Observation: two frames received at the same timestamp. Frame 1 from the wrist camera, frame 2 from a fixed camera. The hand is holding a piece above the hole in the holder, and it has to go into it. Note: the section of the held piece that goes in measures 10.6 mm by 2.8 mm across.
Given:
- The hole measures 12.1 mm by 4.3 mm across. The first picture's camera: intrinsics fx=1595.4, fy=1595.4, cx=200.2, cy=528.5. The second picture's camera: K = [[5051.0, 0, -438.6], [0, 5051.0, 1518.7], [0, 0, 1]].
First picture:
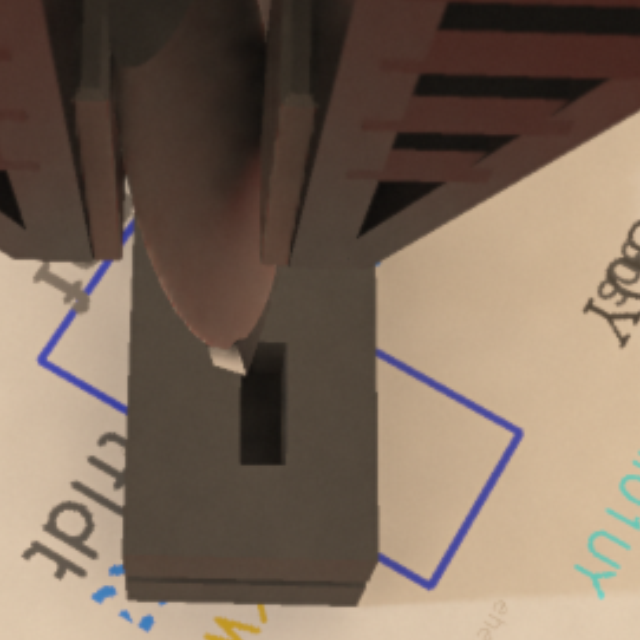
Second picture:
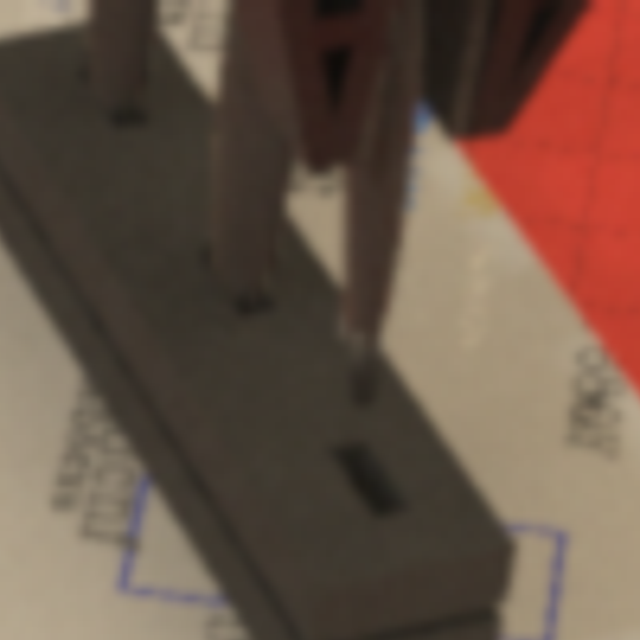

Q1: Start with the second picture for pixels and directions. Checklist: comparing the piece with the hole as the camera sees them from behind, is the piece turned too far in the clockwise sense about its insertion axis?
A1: Yes
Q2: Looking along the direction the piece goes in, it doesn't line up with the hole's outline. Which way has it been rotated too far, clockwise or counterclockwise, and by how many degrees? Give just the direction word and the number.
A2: clockwise 18
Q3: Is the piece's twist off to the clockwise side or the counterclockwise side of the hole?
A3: clockwise
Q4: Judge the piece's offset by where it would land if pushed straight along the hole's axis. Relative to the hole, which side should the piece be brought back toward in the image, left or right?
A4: Right
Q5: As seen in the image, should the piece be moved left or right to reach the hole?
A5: Right
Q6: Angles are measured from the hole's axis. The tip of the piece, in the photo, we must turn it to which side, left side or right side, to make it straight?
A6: left
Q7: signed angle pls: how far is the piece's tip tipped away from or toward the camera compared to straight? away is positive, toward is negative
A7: +10°
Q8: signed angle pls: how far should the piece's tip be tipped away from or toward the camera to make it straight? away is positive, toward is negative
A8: -10°
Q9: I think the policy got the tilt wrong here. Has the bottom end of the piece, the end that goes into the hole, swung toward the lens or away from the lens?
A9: away
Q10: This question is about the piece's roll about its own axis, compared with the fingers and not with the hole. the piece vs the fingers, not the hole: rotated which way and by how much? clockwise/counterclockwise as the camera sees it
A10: clockwise, 18°
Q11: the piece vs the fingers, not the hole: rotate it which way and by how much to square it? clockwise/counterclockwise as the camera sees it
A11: counterclockwise, 18°
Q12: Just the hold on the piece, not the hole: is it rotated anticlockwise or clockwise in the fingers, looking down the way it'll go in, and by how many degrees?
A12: Clockwise, 18°
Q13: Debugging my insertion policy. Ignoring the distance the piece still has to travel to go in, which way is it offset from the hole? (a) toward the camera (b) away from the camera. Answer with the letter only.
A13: b
